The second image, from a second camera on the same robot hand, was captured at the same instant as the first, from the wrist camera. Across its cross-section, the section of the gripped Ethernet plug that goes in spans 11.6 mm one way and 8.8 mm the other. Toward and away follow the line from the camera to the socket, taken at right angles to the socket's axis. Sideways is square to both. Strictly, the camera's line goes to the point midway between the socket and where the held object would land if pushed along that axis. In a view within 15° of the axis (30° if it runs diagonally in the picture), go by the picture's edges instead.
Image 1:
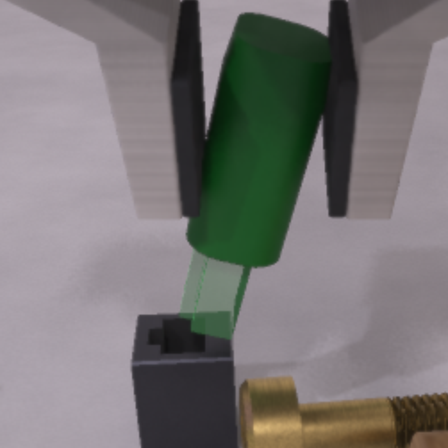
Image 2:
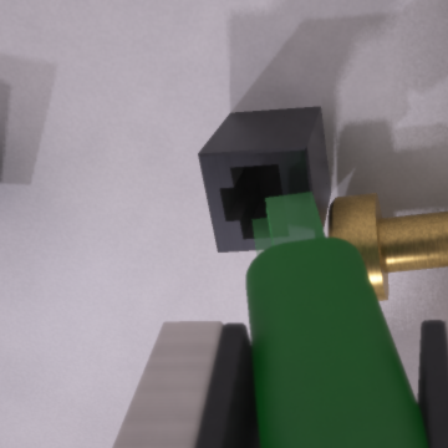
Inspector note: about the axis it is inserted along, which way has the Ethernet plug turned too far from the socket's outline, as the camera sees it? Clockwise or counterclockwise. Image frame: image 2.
clockwise
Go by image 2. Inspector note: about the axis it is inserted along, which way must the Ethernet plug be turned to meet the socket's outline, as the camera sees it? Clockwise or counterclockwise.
counterclockwise
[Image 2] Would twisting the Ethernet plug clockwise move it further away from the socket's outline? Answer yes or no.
Yes
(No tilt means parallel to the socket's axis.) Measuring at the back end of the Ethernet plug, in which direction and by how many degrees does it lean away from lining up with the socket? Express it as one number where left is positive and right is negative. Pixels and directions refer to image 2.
-16°
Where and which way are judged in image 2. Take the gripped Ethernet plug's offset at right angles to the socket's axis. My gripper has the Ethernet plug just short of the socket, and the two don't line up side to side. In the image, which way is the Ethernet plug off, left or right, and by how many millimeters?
Right, 5.7 mm
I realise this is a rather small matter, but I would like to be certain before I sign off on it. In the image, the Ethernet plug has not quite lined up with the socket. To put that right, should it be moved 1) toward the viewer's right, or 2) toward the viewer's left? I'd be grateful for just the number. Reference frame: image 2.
2
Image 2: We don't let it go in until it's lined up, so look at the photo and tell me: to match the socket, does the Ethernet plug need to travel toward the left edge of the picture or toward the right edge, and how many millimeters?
Toward the left edge, 5.7 mm
